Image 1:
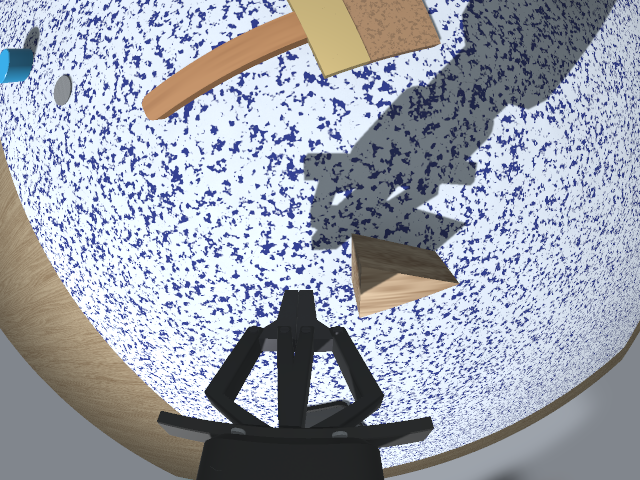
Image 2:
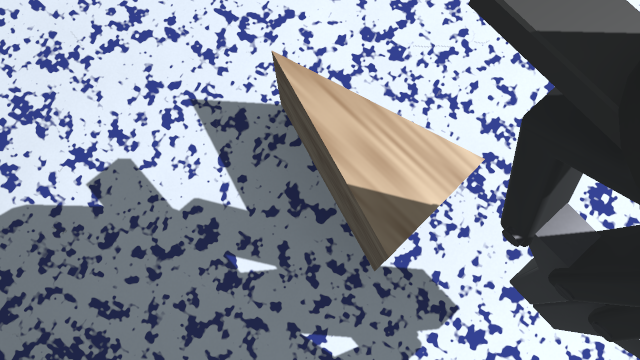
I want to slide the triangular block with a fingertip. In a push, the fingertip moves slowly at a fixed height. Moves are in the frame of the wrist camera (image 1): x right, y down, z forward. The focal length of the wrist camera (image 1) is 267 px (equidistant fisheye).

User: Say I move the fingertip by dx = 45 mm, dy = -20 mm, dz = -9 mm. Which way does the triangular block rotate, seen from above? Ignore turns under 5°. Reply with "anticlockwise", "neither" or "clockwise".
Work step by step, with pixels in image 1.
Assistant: The push goes from (299, 296) to (377, 265).
In image 1, it goes mostly right.
The center of mass is at (387, 271). Projected to the push's height, it's at (393, 283).
The push's line passes above the center of mass.
Pushing right, above the center of mass, turns it clockwise.
Answer: clockwise

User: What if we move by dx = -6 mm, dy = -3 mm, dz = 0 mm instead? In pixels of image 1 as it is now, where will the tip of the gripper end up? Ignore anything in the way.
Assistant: (289, 292)

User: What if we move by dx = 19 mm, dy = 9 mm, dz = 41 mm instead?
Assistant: (328, 297)

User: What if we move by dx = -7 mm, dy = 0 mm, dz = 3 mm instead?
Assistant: (287, 295)
